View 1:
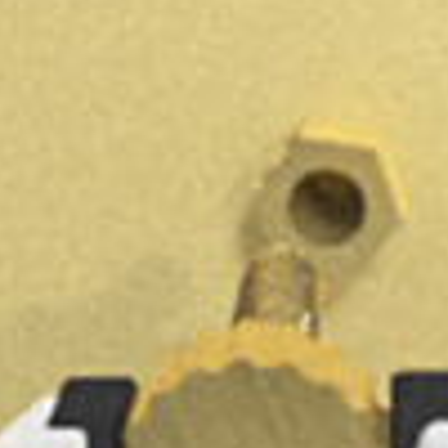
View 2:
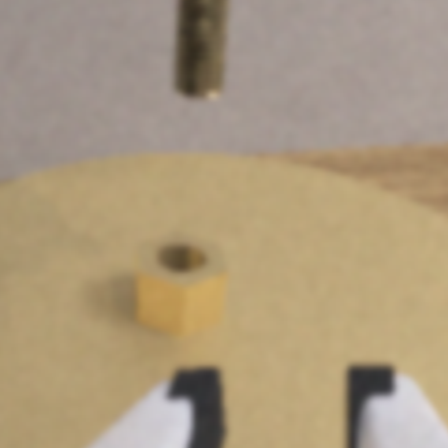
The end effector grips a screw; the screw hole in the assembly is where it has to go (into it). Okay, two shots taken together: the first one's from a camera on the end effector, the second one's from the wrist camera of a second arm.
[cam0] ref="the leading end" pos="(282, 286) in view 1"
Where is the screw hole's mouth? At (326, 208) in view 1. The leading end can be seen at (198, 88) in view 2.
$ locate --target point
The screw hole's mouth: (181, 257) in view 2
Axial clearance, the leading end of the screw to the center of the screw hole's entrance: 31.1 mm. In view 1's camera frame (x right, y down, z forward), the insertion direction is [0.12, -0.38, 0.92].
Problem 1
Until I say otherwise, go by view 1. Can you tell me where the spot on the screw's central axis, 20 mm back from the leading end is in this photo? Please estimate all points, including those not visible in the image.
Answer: (269, 378)
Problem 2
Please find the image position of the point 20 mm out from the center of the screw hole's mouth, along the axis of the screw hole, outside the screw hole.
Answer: (306, 255)
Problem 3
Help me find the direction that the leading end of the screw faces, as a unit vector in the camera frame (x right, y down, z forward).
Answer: [0.05, -0.46, 0.89]
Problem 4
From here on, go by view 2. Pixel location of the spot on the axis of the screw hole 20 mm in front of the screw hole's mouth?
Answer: (192, 154)
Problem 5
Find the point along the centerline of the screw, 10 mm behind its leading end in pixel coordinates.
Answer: (201, 30)
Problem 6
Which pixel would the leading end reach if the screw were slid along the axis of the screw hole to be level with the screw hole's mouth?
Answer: (179, 254)
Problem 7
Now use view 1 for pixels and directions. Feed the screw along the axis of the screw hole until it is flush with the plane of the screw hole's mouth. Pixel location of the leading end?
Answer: (317, 207)
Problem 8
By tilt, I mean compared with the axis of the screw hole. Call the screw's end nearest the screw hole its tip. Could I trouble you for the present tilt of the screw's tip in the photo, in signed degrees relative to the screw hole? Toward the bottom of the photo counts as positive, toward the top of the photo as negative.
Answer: -5°
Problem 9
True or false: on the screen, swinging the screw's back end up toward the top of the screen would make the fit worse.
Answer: False
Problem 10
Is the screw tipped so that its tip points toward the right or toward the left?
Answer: Its tip points toward the left.
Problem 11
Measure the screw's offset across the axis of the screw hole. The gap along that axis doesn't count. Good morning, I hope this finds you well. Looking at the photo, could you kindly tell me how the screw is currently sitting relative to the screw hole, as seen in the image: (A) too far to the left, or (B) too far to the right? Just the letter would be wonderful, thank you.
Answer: A
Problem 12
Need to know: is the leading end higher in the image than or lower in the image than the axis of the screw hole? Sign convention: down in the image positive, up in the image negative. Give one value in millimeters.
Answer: 0
